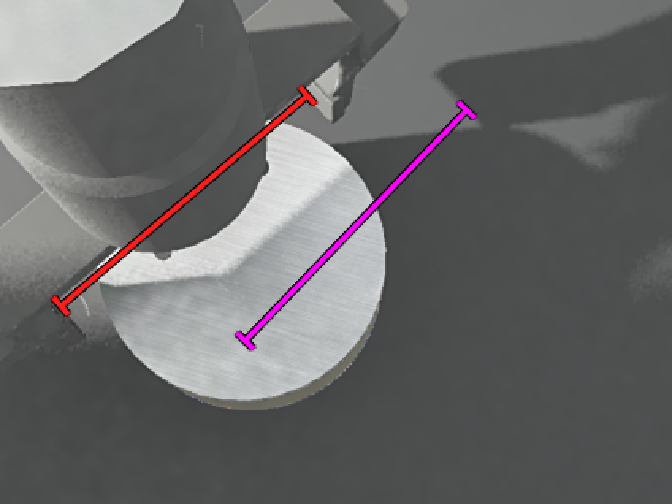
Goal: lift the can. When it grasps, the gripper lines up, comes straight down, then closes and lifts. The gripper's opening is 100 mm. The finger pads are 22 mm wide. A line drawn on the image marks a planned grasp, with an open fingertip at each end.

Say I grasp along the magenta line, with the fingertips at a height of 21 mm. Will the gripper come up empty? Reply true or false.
true
